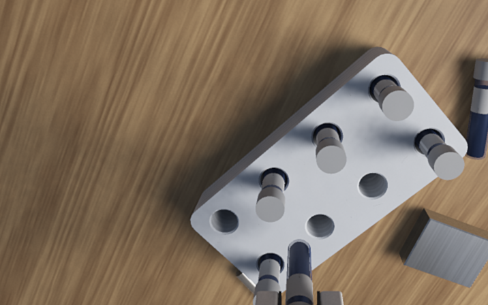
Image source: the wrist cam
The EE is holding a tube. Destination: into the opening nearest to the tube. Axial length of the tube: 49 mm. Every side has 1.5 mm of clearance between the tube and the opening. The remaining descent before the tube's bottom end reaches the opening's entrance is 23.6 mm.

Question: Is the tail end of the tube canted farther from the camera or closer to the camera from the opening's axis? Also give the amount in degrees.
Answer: 0°

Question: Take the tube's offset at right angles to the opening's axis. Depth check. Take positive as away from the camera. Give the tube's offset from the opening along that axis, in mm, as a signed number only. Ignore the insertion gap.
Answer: -4.1

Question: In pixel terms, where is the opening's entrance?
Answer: [319, 226]

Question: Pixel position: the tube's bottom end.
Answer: [299, 248]

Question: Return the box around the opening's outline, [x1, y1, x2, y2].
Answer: [306, 214, 333, 238]

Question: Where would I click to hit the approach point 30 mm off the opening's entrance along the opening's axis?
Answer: [322, 264]

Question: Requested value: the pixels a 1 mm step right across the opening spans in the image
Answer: 2.0

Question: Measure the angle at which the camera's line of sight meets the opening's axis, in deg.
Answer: 32°

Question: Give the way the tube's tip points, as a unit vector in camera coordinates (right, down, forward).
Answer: [0.00, -0.31, 0.95]

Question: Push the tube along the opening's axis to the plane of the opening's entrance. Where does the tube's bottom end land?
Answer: [299, 220]

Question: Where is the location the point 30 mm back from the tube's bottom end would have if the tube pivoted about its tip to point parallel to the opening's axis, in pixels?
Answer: [299, 295]
